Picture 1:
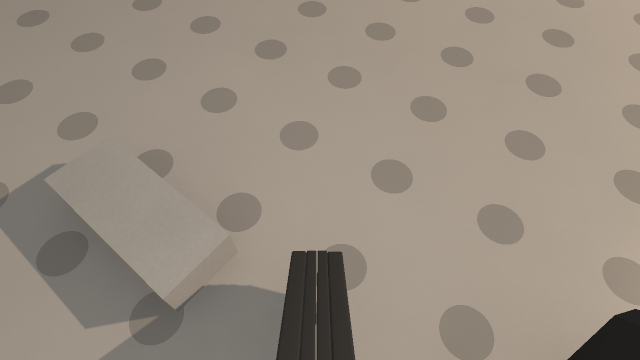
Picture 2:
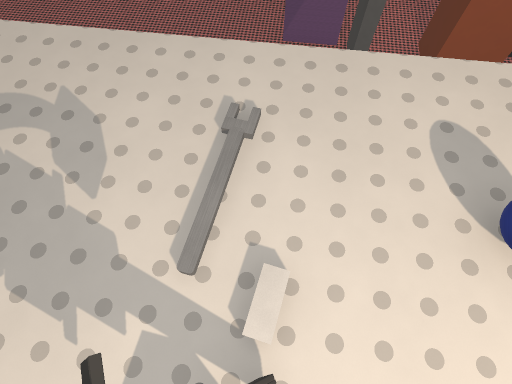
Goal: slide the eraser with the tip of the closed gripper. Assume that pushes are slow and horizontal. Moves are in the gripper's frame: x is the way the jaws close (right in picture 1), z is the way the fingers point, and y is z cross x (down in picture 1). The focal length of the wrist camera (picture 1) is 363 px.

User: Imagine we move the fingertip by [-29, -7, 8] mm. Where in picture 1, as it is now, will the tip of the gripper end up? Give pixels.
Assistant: [203, 235]

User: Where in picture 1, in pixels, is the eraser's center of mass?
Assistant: [141, 215]

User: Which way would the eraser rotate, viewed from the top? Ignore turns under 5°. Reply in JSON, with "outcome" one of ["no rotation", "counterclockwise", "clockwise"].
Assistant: {"outcome": "no rotation"}

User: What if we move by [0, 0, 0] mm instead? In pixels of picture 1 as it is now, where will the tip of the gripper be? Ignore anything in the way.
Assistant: [316, 277]

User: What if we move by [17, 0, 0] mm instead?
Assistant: [389, 278]
